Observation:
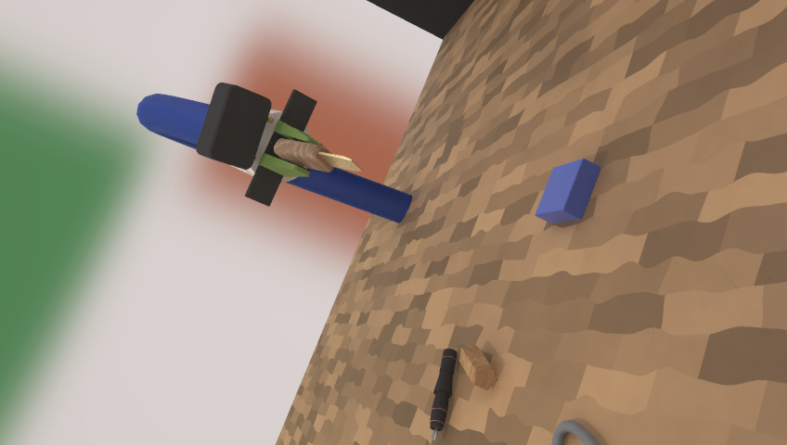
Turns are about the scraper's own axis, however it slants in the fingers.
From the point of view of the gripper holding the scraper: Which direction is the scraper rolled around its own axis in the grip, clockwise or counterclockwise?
counterclockwise
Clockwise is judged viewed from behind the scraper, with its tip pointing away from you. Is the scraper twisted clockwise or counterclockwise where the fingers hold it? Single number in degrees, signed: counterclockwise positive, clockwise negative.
12.3
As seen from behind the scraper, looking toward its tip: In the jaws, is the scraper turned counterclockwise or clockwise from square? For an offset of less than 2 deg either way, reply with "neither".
counterclockwise
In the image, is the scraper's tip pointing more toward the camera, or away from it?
toward
